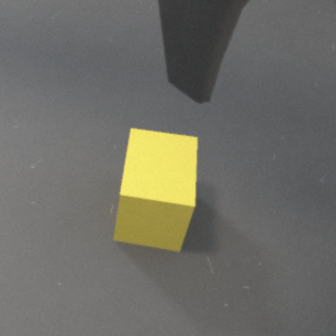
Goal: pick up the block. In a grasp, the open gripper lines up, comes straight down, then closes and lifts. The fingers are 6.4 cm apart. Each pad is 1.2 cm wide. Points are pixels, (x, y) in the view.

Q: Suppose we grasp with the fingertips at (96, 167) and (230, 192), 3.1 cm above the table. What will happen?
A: It's held firmly, and lifts cleanly.
